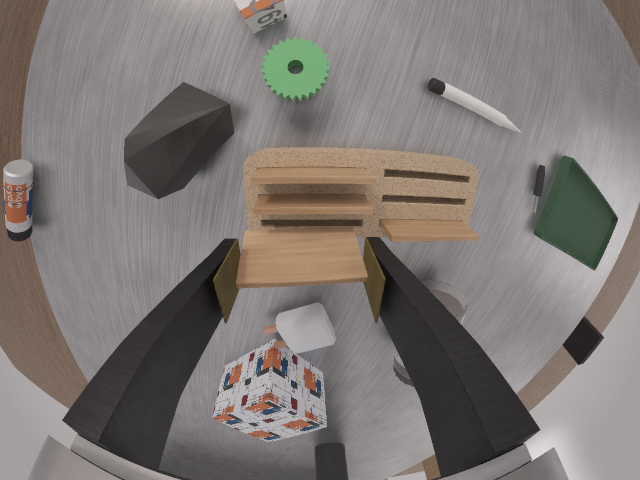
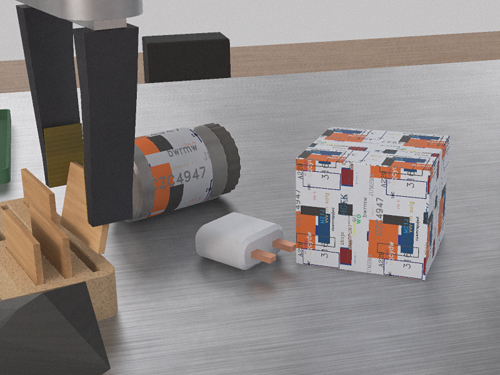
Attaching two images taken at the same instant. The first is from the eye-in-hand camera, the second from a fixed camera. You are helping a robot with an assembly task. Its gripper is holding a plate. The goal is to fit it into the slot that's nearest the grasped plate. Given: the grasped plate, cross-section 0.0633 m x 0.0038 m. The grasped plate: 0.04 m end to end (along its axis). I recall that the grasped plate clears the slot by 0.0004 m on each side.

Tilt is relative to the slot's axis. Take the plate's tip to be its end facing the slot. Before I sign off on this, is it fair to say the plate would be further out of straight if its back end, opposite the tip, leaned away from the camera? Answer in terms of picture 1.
Yes
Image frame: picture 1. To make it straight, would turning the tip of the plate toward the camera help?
No
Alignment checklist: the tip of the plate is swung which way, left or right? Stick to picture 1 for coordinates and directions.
left
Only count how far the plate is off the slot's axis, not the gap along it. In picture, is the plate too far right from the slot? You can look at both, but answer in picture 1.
No
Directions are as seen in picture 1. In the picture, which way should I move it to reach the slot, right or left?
right
